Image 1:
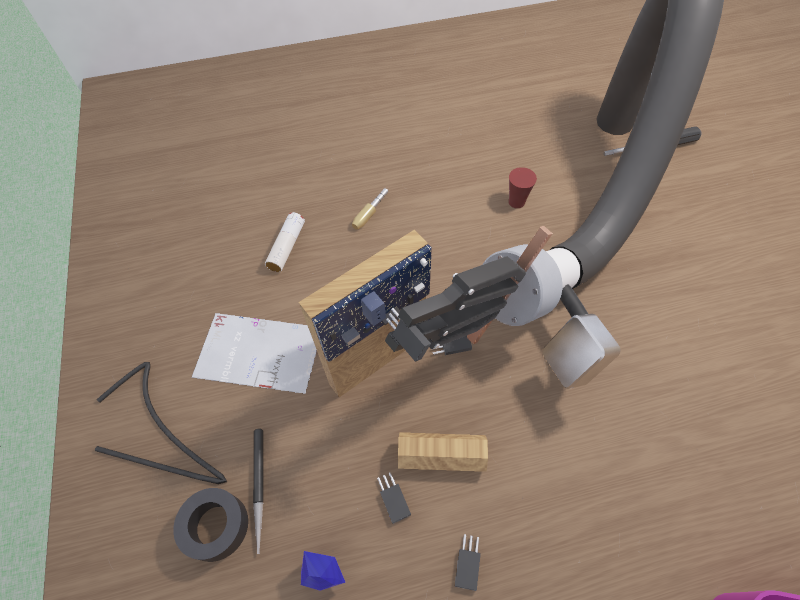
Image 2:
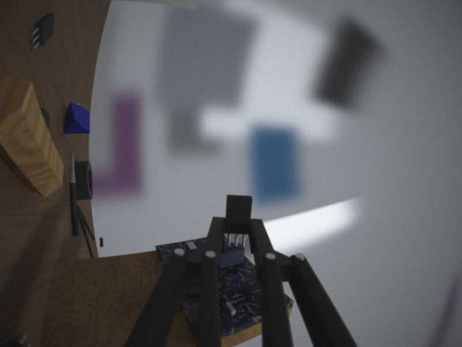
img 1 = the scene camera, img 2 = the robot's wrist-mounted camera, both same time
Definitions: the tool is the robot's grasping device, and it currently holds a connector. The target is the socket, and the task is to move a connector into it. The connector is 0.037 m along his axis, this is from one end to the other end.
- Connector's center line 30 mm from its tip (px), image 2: (238, 206)
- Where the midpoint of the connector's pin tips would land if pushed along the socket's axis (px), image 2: (235, 251)
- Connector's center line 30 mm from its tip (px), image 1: (416, 345)
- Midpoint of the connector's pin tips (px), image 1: (389, 314)
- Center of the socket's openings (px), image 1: (378, 315)
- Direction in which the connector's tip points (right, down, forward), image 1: [-0.61, -0.68, 0.40]
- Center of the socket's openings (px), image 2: (228, 248)
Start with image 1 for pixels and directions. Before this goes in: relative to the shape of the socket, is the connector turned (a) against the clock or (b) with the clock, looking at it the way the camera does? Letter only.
b
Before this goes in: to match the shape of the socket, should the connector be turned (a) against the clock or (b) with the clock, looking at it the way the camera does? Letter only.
a
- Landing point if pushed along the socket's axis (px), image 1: (385, 308)
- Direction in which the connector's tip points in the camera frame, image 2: [-0.06, 0.97, 0.24]
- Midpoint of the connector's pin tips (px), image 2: (235, 245)
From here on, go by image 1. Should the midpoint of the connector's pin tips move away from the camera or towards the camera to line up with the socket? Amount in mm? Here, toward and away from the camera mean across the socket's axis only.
Away, 0.6 mm
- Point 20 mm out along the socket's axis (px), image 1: (396, 335)
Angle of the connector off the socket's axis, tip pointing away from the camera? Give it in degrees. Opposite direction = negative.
0.0
